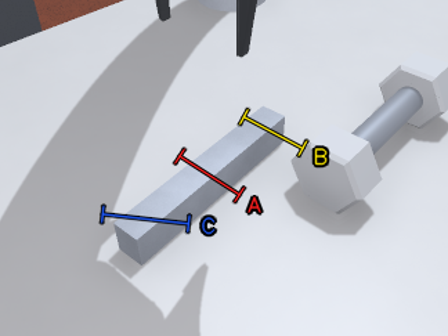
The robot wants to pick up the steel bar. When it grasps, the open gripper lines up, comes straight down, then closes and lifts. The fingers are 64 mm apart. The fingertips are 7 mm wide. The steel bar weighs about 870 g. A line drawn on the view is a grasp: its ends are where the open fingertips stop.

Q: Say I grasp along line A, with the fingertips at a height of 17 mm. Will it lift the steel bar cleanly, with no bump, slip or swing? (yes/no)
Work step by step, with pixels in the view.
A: Open fingertips: (179, 156) and (239, 194)
Way in: clear.
The fingers overlap it by 11 mm from their tips.
Width at the pads: 23 mm
Once gripped, the pads press on it head-on.
Weight: about 870 g
Center of mass: (208, 177), 0 mm horizontally from the middle of where it's gripped
The pads can hold that.
Answer: yes
